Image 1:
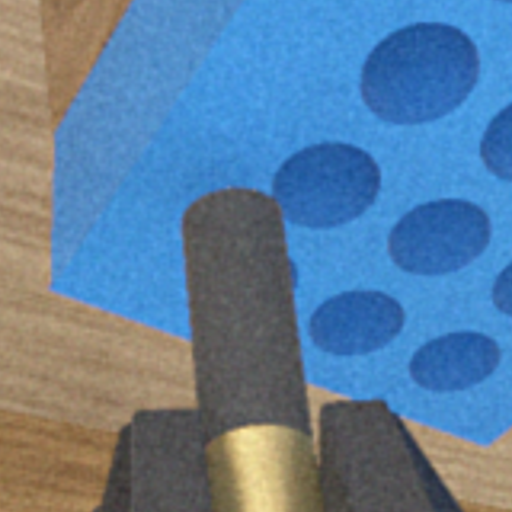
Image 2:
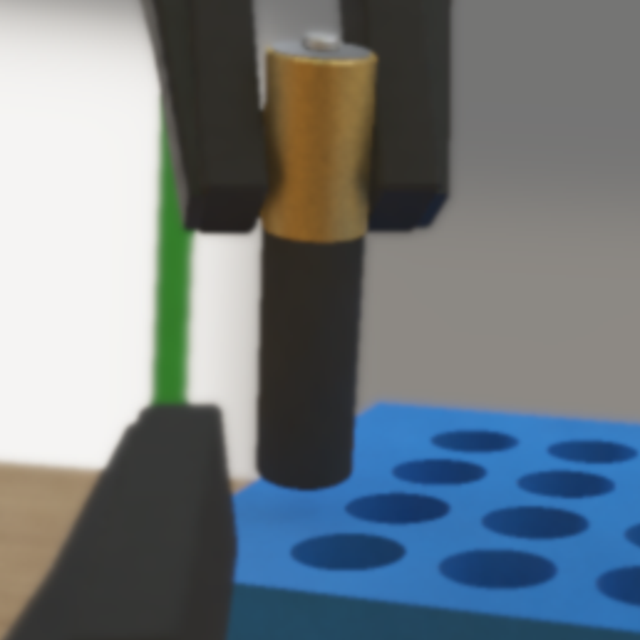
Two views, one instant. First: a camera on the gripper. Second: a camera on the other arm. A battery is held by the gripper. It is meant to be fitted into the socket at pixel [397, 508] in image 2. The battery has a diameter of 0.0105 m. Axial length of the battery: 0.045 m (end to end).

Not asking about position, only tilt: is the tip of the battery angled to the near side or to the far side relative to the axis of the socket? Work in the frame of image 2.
far side
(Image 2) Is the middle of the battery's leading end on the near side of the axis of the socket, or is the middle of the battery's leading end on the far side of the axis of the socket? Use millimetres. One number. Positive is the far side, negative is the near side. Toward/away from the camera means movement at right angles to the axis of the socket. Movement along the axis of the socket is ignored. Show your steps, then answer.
Image 2: tip at [303, 471], socket at [397, 508]
Image 1: tip at [231, 218], socket at [326, 187]
Let g be the gap along the axis, d the offset away from image 2's camera, and s the offset to the right in image 2
s ≈ -10.2 mm
In image 2 it looks 3.9 mm out along the axis: 0.96 g + 0.3 d + 0.01 s = 3.9
In image 1 it looks 1.2 mm out along the axis: 0.66 g - 0.69 d + 0.29 s = 1.2
Solving: g = 4.7 mm, d = -1.6 mm
Answer: -1.6
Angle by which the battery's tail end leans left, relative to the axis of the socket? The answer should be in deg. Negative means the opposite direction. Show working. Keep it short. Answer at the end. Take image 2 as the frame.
Tip at [303, 471]
30 mm back along its center line: [315, 195]
If it were straight, that would be at [299, 186]
The difference has a component of 16.9 px right
At about 10.07 px/mm, that's 16.9 / 10.07 = 1.7 mm
Its tail end leans asin(1.7 / 30) = 3° that way, so its tip points left
Answer: -3
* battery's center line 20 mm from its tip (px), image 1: [250, 388]
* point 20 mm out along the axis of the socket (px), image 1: [350, 328]
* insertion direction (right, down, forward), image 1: [-0.06, -0.81, 0.58]
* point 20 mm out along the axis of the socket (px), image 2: [398, 327]
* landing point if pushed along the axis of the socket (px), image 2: [304, 512]
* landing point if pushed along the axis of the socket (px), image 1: [228, 187]
